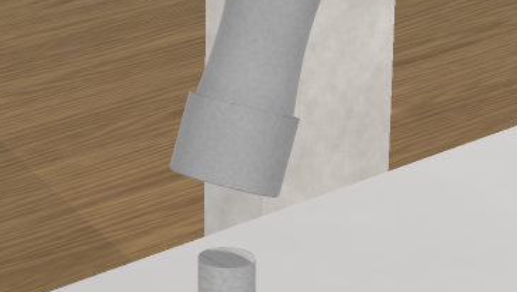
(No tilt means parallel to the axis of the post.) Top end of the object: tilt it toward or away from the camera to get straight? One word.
toward

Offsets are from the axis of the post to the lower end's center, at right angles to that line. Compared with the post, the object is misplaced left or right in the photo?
Left

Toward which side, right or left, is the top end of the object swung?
right

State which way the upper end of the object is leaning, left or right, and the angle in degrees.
Right, 14 degrees

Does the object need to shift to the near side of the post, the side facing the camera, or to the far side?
near

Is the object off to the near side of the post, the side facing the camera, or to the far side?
far
